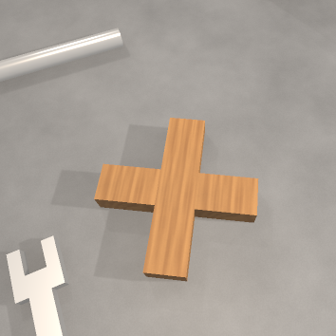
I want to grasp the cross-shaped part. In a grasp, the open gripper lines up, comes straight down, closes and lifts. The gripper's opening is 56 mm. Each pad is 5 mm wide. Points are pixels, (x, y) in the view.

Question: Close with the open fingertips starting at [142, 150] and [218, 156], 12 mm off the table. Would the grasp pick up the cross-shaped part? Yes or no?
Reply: Yes
